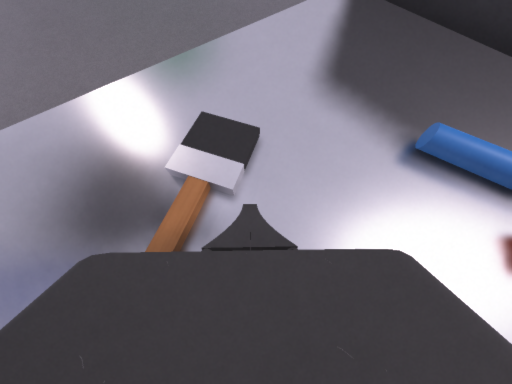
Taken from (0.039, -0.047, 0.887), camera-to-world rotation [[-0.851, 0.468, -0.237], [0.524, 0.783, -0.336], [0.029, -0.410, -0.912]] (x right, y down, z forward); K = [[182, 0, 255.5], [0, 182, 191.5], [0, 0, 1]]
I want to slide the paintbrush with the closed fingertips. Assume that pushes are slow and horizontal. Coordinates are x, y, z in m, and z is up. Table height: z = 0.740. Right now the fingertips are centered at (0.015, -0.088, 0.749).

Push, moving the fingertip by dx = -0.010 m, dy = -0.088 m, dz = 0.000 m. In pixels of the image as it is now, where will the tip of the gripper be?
(212, 130)

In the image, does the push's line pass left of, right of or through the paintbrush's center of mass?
Right of it

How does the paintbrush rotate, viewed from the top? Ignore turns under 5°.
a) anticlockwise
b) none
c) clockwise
a

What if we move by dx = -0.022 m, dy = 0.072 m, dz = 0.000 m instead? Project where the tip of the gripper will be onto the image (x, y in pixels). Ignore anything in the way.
(329, 276)

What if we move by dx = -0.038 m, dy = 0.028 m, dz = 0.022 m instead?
(317, 204)

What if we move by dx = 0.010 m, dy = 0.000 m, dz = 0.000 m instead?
(239, 215)

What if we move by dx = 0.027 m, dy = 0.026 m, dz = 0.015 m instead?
(233, 254)
